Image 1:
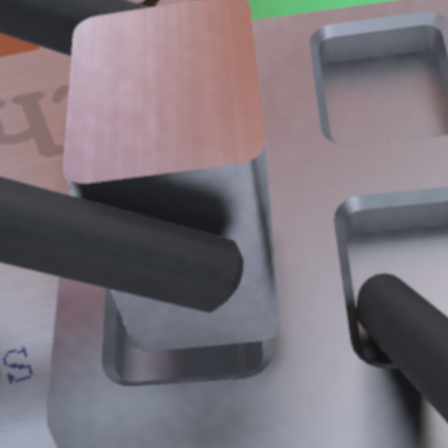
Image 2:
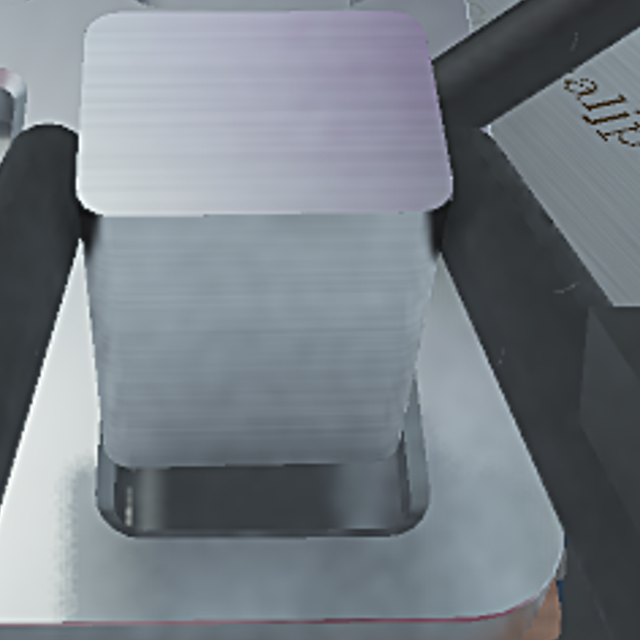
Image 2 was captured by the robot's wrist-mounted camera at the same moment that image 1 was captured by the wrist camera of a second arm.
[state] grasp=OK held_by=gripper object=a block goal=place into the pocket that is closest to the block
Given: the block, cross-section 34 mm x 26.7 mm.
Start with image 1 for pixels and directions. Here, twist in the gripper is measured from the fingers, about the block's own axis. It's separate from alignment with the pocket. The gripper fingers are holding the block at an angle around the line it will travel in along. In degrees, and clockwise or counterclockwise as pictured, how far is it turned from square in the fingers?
1.6 degrees, counterclockwise

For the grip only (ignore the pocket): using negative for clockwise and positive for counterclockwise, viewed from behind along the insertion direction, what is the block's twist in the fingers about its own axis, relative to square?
1.6°

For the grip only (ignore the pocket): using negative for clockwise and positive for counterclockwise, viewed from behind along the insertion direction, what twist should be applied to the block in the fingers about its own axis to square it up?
-1.6°

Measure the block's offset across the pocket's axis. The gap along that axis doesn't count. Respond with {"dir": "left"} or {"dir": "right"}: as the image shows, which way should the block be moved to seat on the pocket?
{"dir": "left"}

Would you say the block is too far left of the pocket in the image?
No

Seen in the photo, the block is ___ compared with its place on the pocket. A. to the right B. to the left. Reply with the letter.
A

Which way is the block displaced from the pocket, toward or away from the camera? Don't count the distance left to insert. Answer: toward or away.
away
